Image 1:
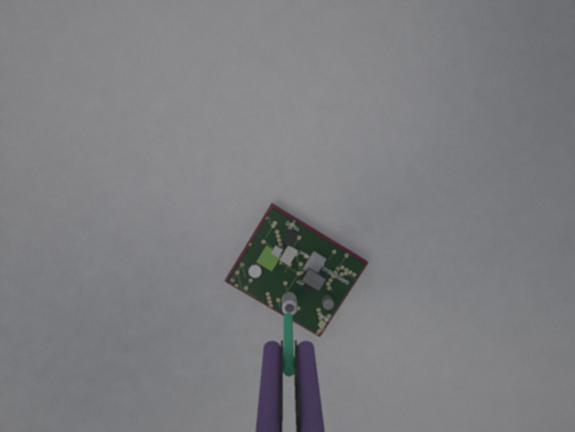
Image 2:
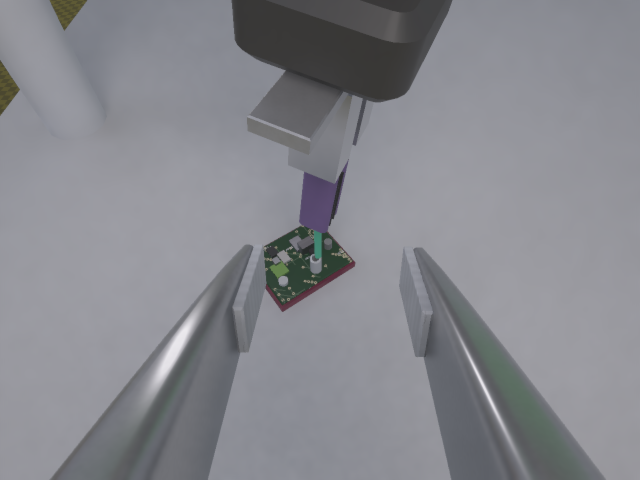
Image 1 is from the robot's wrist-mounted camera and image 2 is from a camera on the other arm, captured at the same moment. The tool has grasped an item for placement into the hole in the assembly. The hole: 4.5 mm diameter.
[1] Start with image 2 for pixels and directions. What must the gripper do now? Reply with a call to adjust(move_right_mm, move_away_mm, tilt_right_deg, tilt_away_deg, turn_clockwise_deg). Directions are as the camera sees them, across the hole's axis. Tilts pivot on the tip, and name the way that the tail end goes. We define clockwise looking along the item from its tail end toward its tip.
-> adjust(-1.7, 1.7, 0, 0, 0)
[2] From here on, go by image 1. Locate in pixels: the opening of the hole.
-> [289, 308]
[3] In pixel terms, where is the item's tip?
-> [287, 316]
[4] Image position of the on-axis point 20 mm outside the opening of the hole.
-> [290, 325]
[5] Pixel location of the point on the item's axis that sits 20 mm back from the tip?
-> [288, 334]
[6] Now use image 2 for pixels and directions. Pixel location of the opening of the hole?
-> [315, 258]
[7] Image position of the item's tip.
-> [318, 256]
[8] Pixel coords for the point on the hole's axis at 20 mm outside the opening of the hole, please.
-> [315, 240]
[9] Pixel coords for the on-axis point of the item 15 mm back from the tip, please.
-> [317, 242]
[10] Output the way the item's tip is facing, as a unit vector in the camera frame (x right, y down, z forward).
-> [0.01, 0.58, 0.82]
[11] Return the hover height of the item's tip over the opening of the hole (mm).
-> 4.8
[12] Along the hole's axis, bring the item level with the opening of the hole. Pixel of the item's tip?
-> [318, 260]
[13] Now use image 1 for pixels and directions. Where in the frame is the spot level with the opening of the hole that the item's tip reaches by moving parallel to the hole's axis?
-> [287, 312]
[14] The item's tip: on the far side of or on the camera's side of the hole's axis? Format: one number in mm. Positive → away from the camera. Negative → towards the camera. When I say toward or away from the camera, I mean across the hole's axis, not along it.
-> 2.2
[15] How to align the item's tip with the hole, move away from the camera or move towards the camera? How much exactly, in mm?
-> 2.2 mm towards
